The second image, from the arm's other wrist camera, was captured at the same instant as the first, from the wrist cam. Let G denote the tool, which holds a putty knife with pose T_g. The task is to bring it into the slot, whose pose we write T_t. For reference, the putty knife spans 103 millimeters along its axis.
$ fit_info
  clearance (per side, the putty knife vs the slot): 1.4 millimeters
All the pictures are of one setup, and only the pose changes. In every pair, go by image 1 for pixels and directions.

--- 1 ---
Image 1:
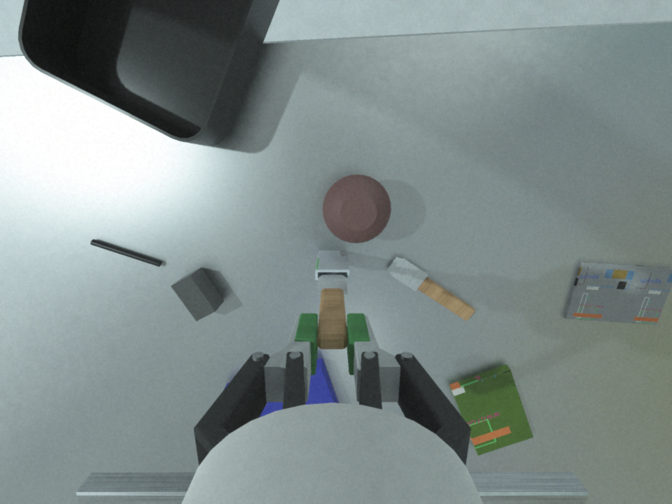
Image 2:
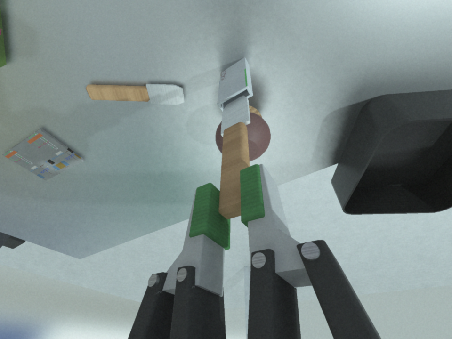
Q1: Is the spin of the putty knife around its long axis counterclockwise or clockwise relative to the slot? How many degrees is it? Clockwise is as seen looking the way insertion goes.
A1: 0°
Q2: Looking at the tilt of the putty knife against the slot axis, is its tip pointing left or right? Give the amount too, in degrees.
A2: 0°
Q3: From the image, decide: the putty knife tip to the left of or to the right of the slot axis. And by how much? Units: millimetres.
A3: 0.2 mm left
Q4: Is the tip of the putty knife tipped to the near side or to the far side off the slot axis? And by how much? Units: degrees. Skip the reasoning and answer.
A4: 0°
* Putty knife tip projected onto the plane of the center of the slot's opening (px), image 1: [332, 275]

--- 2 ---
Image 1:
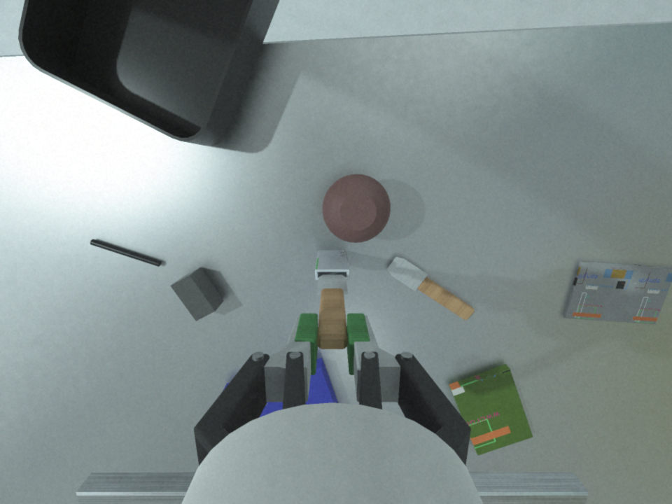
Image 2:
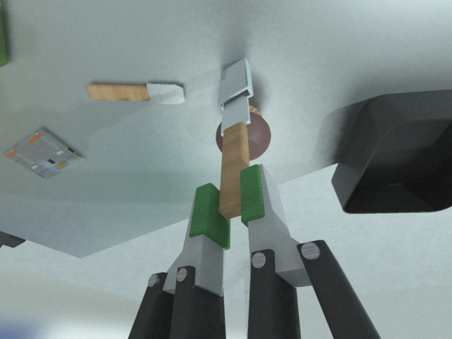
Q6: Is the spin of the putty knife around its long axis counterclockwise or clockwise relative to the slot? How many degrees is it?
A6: 0°
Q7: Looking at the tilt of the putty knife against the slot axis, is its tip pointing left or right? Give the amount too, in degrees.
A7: 0°
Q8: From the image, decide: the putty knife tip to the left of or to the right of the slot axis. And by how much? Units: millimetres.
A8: 0.0 mm
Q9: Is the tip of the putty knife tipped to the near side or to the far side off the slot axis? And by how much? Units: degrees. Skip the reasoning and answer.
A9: 0°
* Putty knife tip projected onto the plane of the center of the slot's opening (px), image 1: [332, 274]

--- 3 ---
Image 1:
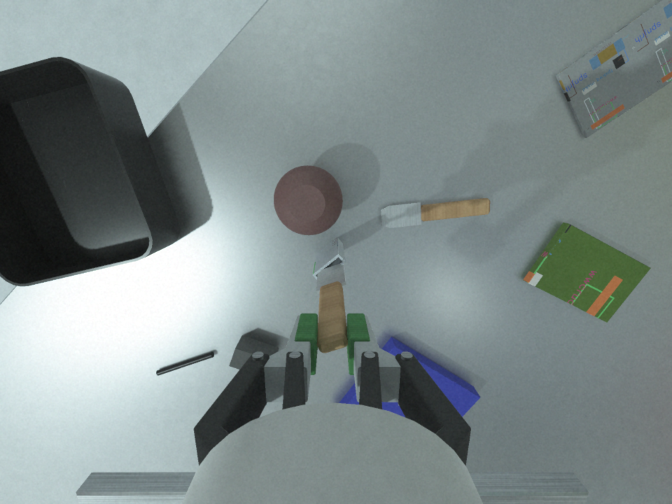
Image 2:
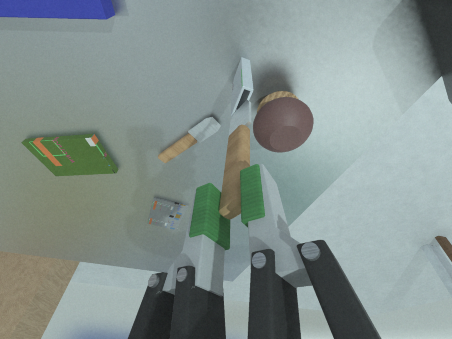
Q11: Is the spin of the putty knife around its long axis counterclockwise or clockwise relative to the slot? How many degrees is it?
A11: 20° clockwise
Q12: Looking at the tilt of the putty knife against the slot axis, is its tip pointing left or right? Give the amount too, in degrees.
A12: 0°
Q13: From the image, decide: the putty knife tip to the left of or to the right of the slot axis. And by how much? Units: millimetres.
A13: 1.4 mm right
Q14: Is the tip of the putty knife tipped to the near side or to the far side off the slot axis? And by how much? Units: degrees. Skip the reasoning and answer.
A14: 4° to the near side
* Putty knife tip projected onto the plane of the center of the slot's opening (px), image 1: [330, 266]

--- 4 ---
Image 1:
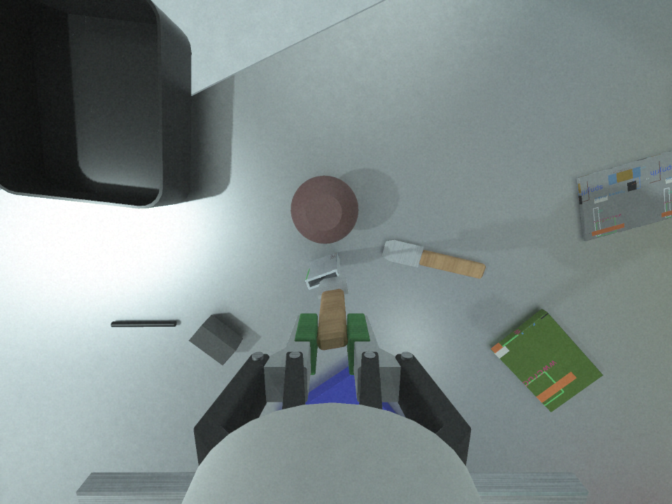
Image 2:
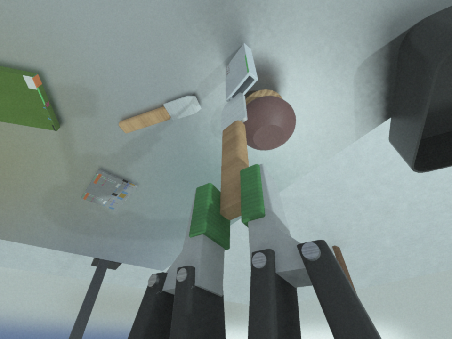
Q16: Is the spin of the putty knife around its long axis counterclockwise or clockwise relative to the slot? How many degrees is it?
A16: 10° clockwise
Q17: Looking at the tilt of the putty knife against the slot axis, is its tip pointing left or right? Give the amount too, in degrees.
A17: 0°
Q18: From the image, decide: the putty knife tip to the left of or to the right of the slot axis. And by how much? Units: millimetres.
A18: 8.5 mm right
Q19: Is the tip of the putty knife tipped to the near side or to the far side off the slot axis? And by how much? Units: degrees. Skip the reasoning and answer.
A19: 1° to the near side
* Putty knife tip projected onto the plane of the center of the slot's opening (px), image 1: [333, 277]

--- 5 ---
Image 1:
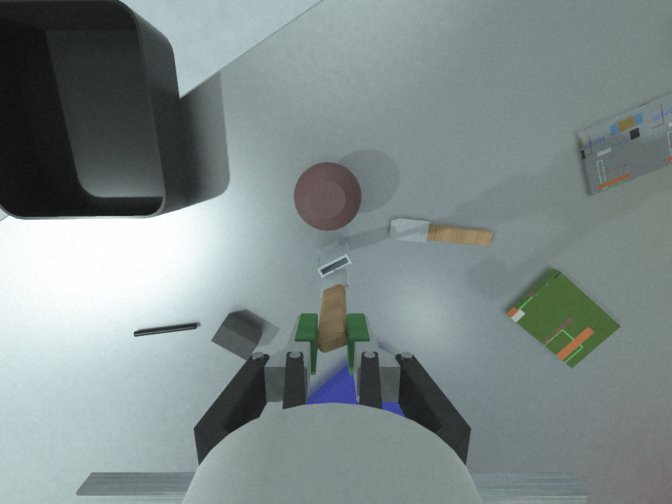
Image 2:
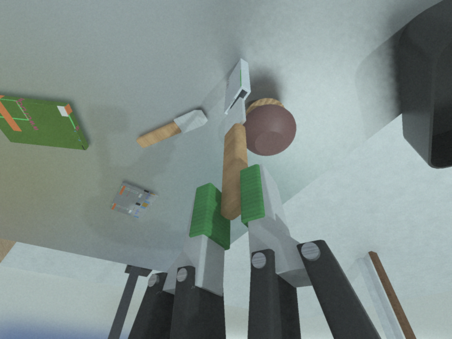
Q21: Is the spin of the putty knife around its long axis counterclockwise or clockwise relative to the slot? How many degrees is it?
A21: 4° clockwise
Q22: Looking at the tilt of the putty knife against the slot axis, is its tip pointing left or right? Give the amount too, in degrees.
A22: 2° right
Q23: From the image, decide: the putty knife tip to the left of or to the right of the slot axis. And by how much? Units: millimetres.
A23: 0.3 mm right
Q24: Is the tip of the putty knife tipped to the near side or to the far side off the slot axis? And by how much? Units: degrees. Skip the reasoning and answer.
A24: 1° to the near side
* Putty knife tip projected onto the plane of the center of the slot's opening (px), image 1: [334, 269]

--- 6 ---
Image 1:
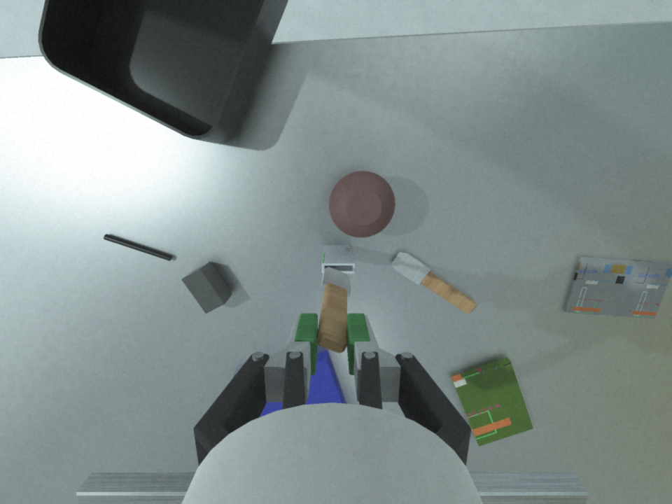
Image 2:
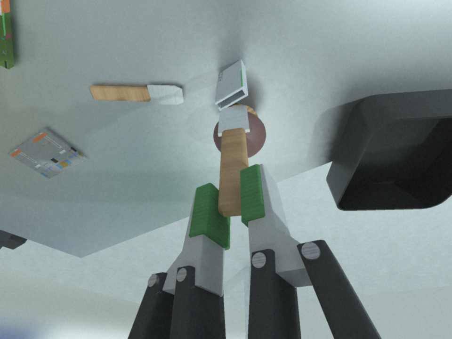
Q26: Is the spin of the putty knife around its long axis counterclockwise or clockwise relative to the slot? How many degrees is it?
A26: 22° clockwise
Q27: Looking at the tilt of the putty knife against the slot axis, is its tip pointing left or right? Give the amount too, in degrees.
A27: 2° right
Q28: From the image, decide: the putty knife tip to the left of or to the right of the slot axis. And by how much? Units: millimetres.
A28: 1.1 mm left
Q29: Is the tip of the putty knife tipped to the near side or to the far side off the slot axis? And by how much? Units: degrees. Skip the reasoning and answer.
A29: 2° to the near side
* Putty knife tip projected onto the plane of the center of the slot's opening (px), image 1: [337, 266]
